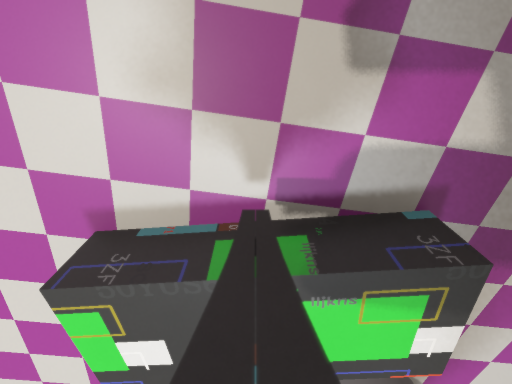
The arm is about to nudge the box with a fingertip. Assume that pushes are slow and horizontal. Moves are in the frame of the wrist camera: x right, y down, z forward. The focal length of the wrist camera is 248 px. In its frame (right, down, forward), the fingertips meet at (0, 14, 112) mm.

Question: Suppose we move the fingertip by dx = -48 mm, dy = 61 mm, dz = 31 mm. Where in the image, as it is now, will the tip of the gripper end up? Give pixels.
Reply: (171, 321)

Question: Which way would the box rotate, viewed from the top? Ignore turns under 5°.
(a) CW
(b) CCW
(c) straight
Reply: b

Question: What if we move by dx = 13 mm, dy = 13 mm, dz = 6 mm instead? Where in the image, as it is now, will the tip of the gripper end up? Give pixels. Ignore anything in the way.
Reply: (283, 247)
